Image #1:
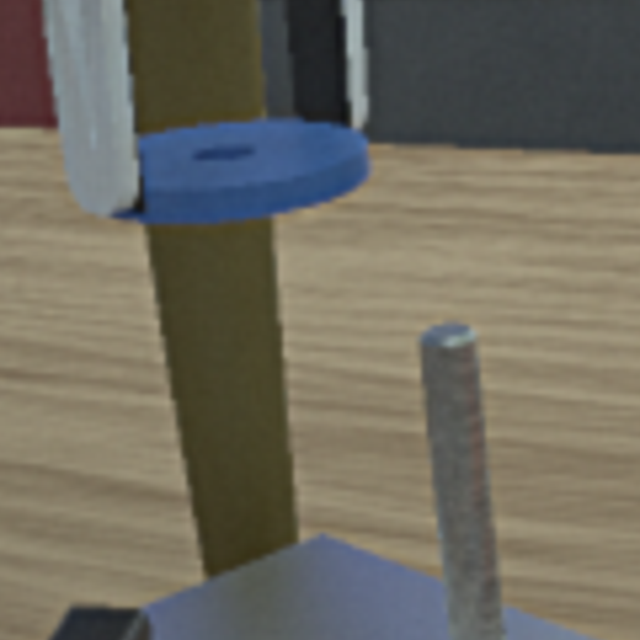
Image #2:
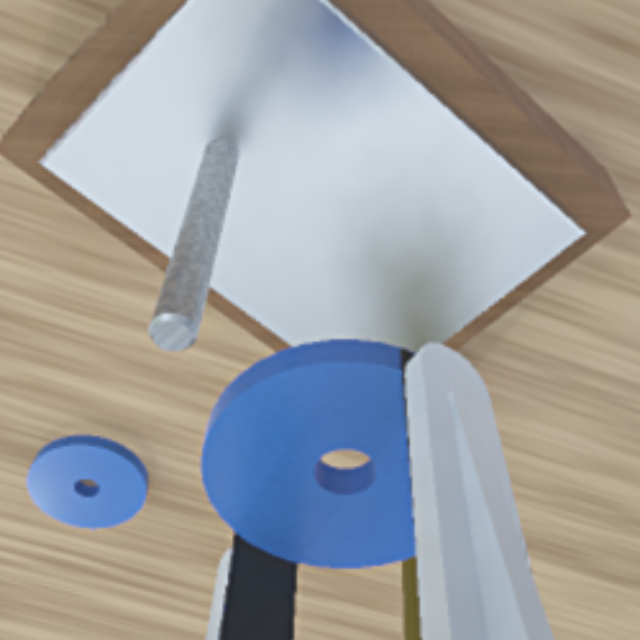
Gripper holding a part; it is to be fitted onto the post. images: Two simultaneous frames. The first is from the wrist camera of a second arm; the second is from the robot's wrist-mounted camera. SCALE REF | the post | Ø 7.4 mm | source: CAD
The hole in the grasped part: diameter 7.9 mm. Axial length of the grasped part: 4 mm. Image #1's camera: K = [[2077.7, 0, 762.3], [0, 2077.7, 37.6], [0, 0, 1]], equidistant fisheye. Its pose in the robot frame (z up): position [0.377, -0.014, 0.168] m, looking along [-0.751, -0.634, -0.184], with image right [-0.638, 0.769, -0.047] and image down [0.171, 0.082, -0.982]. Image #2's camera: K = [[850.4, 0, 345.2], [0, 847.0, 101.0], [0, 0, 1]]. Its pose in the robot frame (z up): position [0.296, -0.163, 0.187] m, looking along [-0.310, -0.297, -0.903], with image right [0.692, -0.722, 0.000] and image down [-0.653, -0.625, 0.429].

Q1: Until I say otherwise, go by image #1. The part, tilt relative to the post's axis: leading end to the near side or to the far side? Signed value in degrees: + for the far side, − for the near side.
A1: 0.0
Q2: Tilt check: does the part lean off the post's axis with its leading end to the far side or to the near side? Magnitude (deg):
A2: 0.0 degrees
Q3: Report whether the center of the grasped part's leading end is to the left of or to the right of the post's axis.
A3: left
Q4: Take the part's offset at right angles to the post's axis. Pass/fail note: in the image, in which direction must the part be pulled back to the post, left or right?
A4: Right
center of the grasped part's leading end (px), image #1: (227, 185)
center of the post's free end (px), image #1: (446, 330)
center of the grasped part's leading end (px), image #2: (345, 446)
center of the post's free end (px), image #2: (172, 336)
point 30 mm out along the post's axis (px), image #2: (125, 508)
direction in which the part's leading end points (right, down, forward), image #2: [0.00, -0.43, 0.90]
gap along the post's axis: 20.0 mm
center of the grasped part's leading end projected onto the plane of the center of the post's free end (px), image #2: (345, 340)
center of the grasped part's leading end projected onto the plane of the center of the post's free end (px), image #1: (245, 338)
